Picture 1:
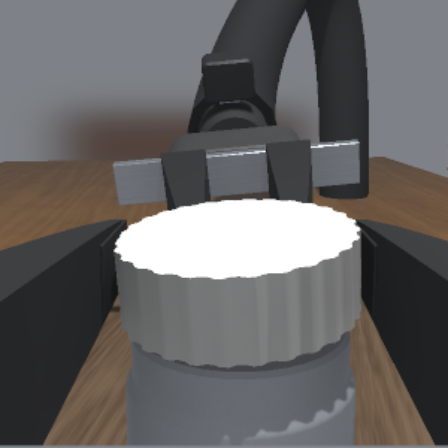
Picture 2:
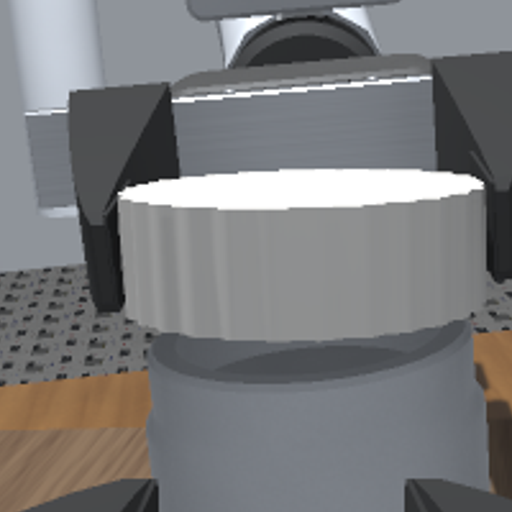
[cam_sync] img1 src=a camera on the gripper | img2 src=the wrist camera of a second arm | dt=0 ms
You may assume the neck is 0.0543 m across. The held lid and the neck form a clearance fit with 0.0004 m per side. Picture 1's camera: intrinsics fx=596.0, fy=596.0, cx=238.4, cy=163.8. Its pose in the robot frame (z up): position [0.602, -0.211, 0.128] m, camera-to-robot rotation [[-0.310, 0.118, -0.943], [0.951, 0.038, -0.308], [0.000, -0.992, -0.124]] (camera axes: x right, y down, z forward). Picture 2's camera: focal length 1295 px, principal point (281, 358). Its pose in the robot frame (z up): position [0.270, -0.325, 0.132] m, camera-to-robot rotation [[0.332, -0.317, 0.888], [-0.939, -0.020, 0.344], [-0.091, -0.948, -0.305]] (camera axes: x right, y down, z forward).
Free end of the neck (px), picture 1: (240, 323)
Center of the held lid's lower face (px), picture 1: (241, 303)
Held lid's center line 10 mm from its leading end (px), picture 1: (238, 266)
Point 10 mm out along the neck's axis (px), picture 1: (240, 285)
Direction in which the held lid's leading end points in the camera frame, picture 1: [0.06, 0.98, 0.20]
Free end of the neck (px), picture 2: (307, 331)
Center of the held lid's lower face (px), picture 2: (304, 302)
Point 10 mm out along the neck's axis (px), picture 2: (302, 273)
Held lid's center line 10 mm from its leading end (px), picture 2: (303, 242)
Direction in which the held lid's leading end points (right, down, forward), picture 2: [0.03, 0.97, 0.23]
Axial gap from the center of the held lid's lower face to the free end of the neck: 5.1 mm
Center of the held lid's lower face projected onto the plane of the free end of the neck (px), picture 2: (307, 331)
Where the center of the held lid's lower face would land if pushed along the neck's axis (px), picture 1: (241, 323)

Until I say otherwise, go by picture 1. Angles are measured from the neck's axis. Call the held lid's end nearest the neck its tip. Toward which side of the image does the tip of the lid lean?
Right

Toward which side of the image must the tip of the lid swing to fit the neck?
Left

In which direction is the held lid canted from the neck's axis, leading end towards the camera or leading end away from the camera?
Away

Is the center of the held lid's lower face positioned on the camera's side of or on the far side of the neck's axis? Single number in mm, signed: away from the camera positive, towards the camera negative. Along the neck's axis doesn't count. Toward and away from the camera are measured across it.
0.0

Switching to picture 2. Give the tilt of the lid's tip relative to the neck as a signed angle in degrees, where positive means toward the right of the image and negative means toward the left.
-3°
